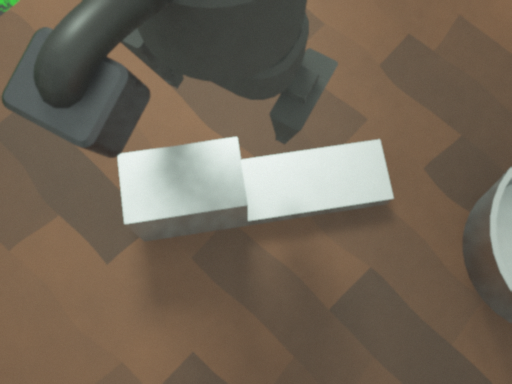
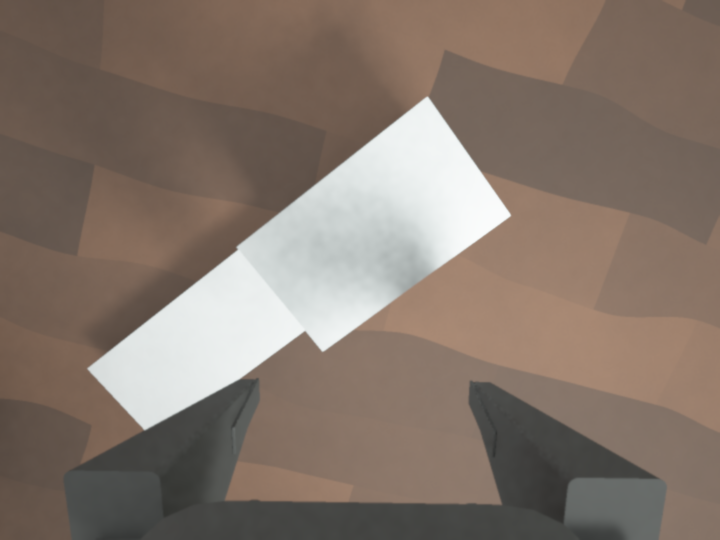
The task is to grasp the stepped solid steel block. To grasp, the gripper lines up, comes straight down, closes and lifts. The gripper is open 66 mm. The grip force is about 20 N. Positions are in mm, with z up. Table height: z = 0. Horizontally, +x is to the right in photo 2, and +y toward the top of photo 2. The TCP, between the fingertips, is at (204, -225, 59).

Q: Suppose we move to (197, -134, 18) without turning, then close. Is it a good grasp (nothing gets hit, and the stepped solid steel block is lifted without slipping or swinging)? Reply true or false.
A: false

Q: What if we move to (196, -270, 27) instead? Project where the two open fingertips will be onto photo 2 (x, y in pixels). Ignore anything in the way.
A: (260, 456) and (425, 458)

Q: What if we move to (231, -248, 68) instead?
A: (344, 469) and (559, 472)
